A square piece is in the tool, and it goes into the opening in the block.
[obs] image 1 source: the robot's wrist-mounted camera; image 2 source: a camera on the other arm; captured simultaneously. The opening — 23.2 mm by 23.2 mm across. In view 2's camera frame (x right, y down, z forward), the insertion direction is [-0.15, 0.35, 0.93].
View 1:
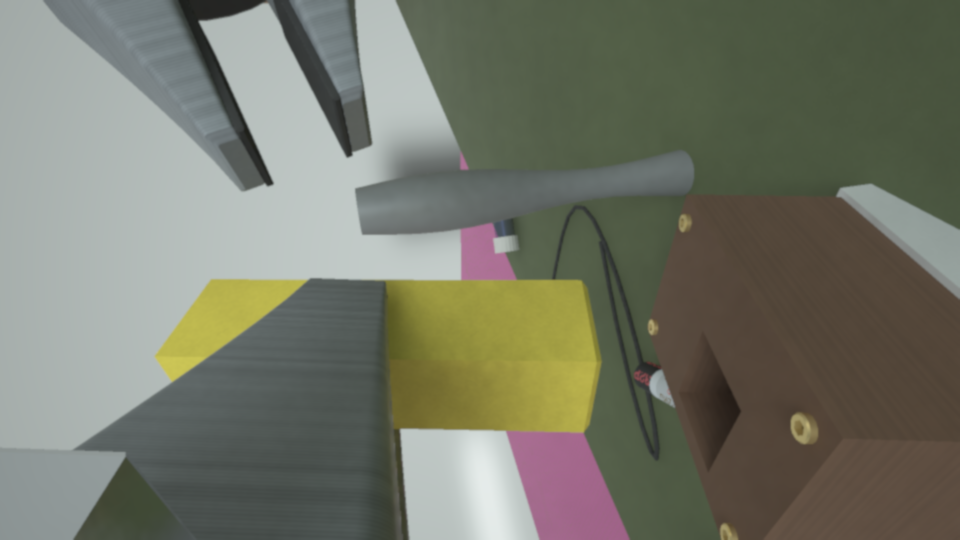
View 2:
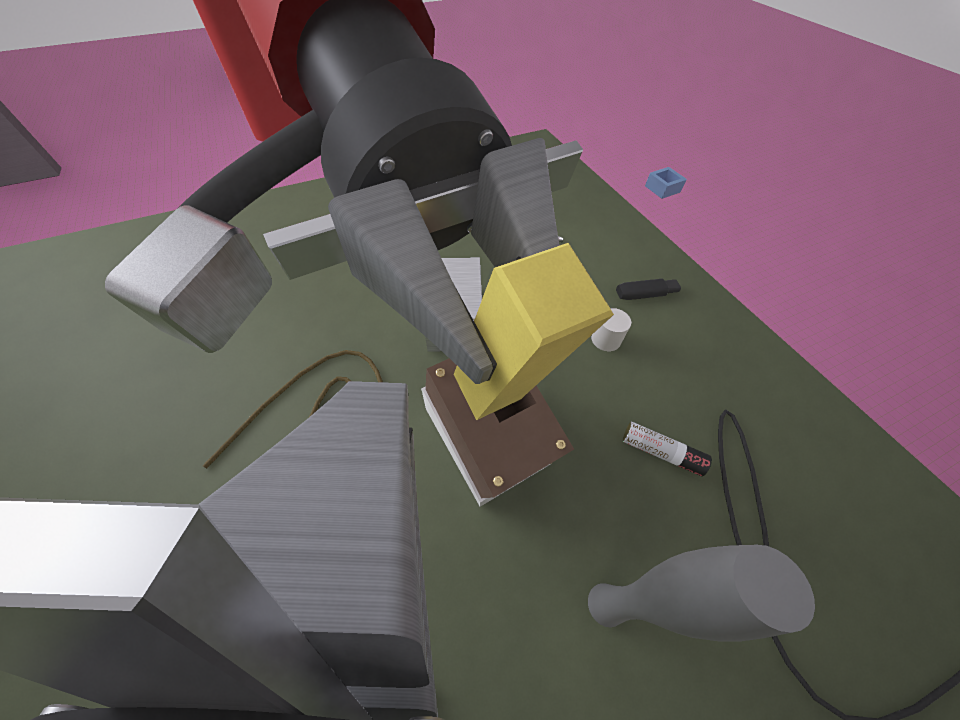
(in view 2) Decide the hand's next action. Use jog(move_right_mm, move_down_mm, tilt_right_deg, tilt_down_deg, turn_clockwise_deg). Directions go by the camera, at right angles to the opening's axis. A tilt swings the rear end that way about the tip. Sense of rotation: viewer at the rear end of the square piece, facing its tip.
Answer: jog(16.2, -6.1, -2, 0, -2)
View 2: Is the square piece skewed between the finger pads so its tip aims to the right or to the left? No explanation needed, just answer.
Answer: left
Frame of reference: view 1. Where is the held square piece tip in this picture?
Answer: (588, 355)
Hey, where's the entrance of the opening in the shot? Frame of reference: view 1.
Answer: (705, 400)
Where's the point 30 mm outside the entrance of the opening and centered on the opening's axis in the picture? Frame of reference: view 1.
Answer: (578, 396)
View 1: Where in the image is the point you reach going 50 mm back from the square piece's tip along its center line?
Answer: (356, 352)
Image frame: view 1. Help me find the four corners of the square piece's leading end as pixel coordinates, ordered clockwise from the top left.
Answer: (587, 288), (601, 361), (589, 424), (578, 350)
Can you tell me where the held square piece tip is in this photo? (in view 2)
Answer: (486, 387)
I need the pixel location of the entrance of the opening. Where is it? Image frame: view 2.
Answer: (507, 393)
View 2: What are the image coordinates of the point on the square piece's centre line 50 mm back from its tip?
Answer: (517, 344)
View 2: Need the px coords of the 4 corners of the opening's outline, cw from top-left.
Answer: (478, 384), (514, 366), (536, 403), (499, 422)
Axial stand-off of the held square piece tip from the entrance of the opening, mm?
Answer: 30.4 mm
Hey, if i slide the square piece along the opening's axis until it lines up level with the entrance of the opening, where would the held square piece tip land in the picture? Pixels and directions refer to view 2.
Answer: (477, 403)
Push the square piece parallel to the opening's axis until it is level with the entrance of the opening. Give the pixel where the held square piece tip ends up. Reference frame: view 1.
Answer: (732, 358)
